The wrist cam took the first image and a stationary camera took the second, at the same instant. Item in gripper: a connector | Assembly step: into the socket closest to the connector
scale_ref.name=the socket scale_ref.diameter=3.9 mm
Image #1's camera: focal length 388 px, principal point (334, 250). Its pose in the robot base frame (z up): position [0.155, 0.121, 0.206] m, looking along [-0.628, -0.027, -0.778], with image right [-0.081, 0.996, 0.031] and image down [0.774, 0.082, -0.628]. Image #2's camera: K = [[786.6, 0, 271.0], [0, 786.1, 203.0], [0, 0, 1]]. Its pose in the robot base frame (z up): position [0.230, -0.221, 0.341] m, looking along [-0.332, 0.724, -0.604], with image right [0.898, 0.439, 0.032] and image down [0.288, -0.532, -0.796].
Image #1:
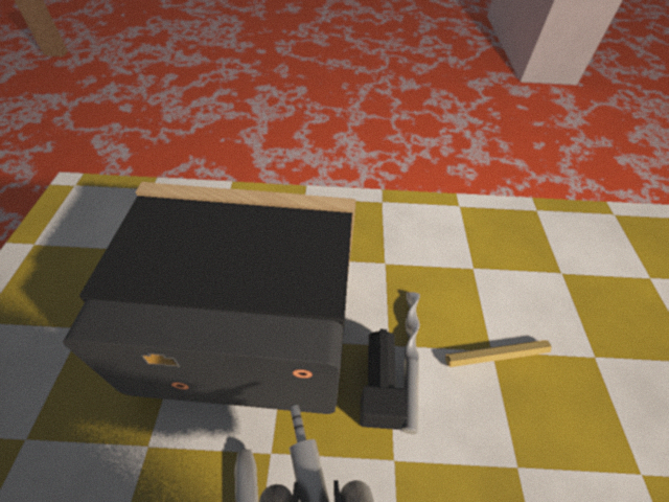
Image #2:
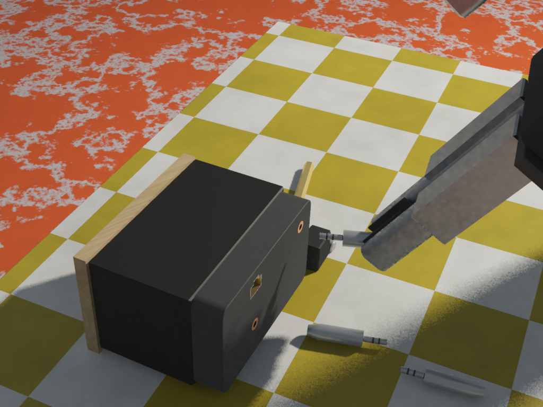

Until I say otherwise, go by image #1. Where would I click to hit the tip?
(294, 405)
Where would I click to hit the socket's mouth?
(302, 373)
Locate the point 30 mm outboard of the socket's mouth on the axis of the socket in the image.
(291, 458)
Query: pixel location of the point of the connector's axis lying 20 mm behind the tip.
(306, 462)
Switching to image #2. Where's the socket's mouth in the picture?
(300, 226)
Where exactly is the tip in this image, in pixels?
(318, 235)
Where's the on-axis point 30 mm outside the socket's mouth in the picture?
(348, 242)
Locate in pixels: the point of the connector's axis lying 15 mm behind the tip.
(344, 238)
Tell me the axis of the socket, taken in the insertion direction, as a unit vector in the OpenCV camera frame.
[-0.90, -0.29, 0.33]
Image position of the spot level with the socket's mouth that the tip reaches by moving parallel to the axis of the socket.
(299, 229)
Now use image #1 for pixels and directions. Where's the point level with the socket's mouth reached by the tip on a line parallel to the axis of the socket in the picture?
(298, 374)
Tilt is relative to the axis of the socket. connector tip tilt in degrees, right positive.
-21
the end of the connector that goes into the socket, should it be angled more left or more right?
right
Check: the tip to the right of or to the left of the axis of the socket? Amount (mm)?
1.6 mm left
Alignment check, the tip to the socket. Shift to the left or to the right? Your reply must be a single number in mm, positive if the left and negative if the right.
-1.6
